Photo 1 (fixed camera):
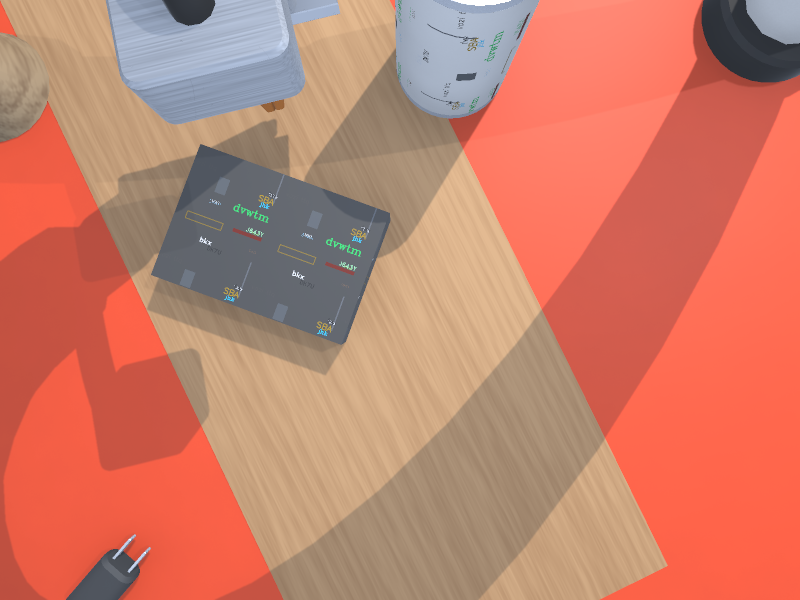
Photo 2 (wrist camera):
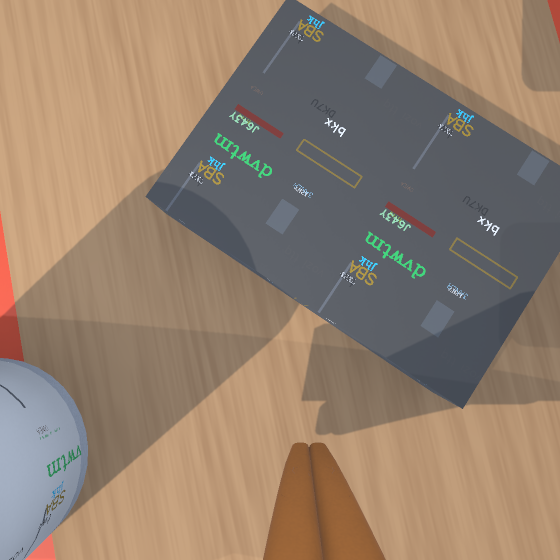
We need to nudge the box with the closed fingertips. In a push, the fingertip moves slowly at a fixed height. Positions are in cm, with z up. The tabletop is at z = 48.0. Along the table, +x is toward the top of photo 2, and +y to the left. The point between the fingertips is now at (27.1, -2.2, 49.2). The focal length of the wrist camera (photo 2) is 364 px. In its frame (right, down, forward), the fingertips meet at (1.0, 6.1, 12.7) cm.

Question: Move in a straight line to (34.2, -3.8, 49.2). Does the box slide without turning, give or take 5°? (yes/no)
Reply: yes
